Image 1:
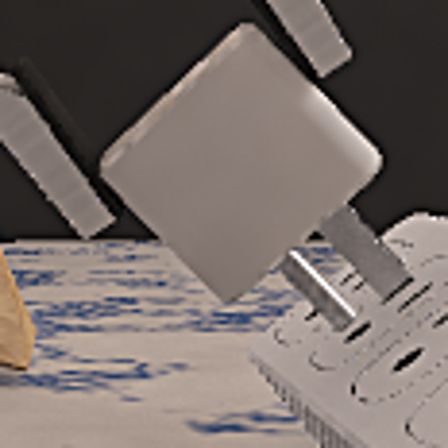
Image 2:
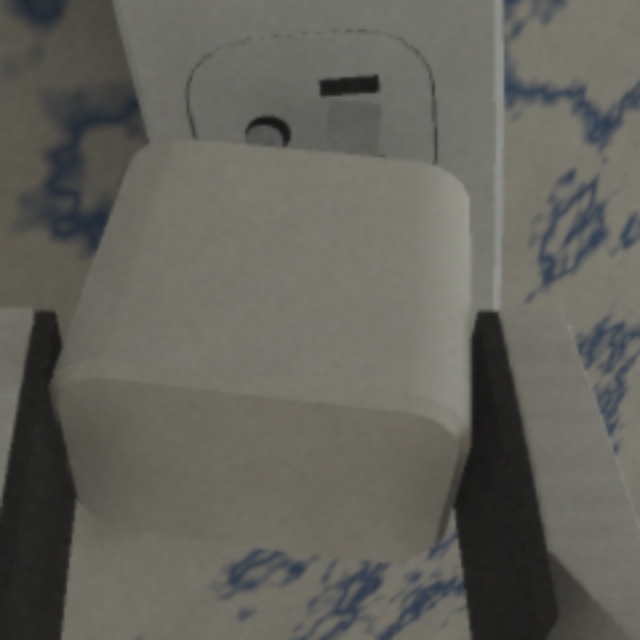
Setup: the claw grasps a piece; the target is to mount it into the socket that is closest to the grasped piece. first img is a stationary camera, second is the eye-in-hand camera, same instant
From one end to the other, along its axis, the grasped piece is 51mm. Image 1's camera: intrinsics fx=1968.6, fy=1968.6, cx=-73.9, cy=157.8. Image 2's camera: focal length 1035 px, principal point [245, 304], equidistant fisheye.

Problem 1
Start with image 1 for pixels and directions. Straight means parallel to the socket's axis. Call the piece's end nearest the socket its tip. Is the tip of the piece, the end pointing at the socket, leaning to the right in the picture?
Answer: Yes
